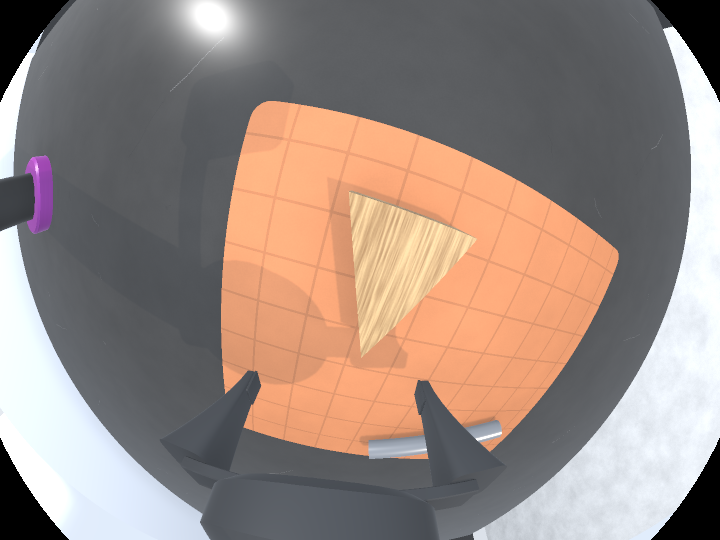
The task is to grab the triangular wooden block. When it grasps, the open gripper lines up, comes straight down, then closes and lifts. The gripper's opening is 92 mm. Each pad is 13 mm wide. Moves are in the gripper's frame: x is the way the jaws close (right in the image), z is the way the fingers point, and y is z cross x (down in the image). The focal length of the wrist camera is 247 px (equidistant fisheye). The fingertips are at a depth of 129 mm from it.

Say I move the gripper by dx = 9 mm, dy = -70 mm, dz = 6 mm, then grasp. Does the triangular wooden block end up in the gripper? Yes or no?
Yes
